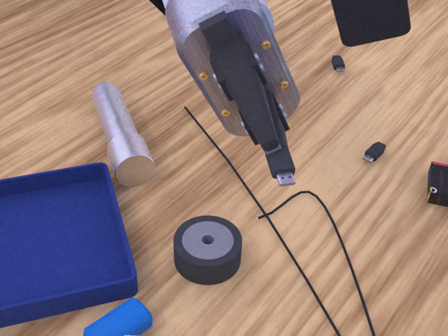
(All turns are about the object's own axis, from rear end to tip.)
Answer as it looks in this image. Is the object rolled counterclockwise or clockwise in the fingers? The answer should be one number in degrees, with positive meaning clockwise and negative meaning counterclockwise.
26
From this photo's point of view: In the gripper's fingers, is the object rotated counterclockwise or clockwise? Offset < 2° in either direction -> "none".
clockwise
